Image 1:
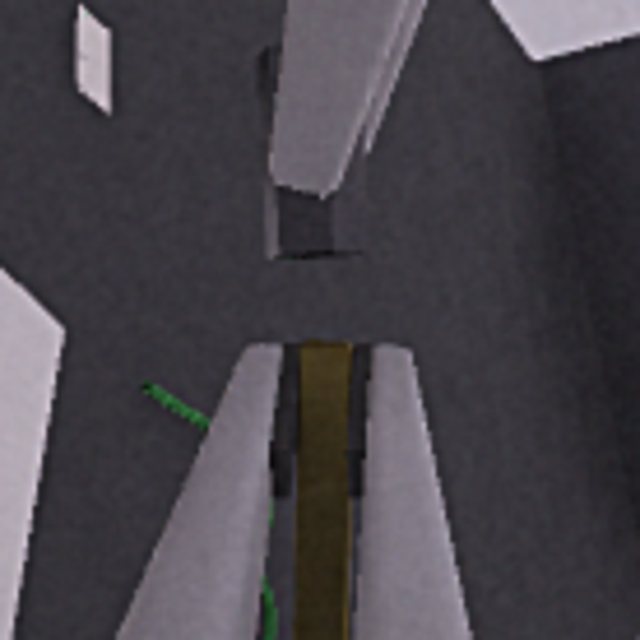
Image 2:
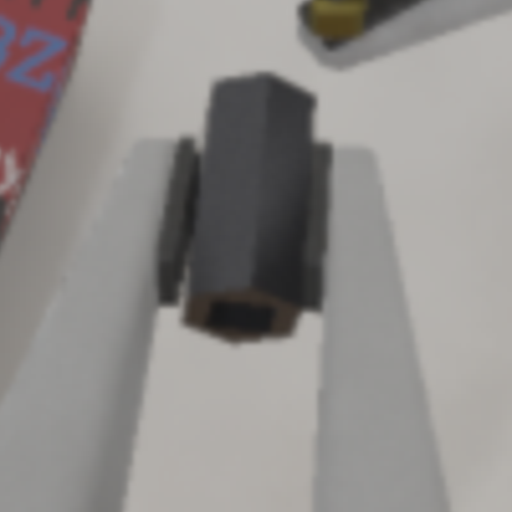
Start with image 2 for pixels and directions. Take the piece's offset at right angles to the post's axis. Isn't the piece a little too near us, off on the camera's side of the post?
No
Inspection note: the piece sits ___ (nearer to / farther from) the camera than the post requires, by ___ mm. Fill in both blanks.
Farther from, 2.3 mm
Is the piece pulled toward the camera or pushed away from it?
pushed
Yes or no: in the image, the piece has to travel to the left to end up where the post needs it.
No
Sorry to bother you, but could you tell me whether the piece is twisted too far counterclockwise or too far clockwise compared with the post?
Clockwise
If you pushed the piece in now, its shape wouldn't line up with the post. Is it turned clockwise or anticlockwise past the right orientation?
It's turned clockwise past it.
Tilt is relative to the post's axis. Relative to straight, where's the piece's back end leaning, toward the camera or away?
It's leaning away from the camera.
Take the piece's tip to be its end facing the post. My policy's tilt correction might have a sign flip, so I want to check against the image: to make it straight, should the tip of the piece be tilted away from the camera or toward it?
The tip should be tilted away from the camera.
